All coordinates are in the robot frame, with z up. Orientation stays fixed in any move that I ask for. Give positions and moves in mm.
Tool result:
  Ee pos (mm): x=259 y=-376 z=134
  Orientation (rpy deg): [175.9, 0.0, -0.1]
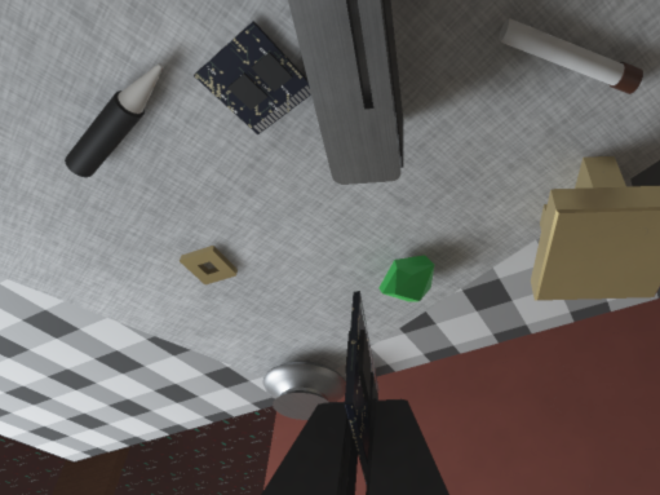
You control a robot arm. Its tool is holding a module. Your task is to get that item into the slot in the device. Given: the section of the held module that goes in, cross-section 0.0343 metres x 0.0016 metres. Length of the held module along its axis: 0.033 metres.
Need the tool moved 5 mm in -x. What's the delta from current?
x=-5 y=0 z=0
